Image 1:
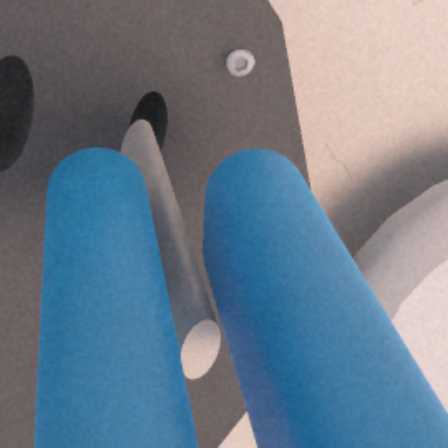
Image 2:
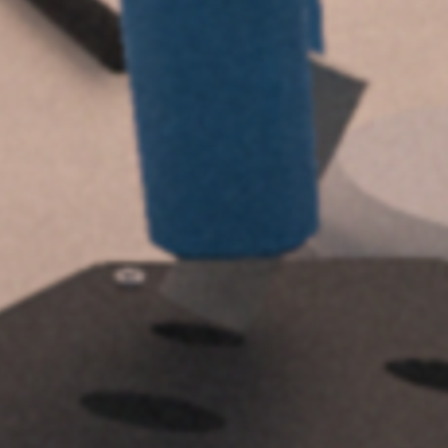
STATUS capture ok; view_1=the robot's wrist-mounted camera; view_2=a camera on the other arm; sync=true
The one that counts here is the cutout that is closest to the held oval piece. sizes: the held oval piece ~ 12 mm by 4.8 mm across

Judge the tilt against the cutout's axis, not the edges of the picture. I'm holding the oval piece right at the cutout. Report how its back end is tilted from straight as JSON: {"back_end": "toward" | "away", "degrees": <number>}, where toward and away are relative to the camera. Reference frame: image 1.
{"back_end": "away", "degrees": 21.8}

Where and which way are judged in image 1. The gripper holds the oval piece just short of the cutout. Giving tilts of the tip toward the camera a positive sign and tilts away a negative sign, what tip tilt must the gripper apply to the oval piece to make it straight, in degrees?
-21.8°

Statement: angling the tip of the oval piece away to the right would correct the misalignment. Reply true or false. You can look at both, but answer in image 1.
true

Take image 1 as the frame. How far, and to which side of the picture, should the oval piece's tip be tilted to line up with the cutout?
3.7° to the right

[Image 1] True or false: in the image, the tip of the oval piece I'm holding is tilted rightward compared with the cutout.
False

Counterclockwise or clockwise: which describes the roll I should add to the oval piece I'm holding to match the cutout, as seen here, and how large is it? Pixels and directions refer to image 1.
Clockwise, 8.5°.

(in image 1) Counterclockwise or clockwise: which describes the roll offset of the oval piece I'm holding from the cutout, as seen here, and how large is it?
Counterclockwise, 8.5°.

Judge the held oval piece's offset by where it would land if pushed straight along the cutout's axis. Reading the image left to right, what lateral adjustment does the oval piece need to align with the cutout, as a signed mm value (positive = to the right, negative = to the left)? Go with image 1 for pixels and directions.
+2 mm
